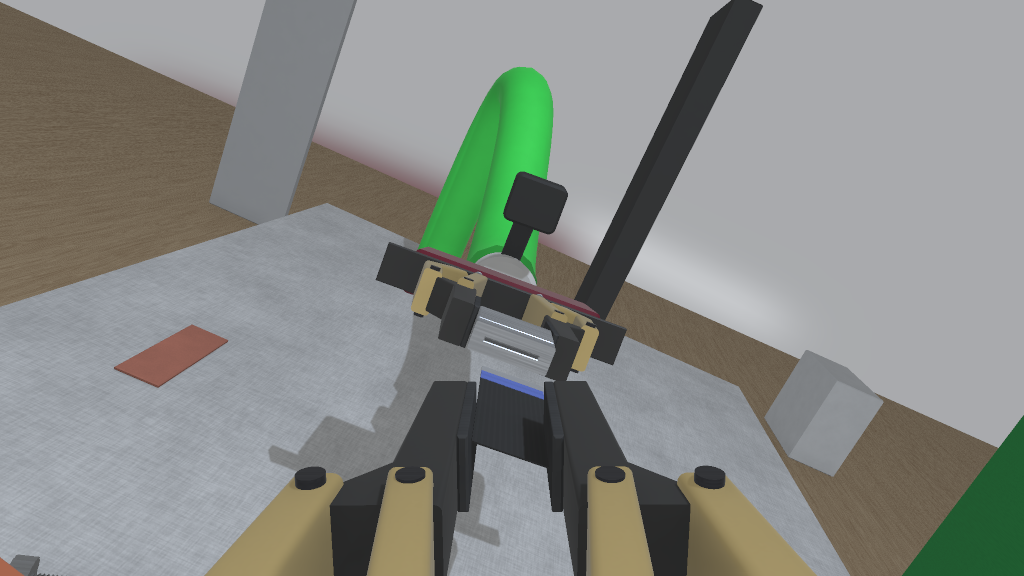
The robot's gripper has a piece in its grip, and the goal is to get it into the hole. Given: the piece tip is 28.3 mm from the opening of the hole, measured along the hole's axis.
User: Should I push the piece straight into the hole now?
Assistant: Yes. It's lined up and straight, so push it straight in.
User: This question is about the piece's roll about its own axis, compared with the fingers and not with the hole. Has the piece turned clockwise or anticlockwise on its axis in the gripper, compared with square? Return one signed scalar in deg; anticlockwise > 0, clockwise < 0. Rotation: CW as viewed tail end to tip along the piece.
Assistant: -20
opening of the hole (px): (511, 348)
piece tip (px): (512, 377)
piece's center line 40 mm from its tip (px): (512, 437)
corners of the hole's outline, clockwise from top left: (485, 337), (538, 356), (537, 359), (484, 340)
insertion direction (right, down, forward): [0.00, -0.18, 0.98]
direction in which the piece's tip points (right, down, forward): [0.00, -0.18, 0.98]
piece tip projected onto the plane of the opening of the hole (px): (511, 348)
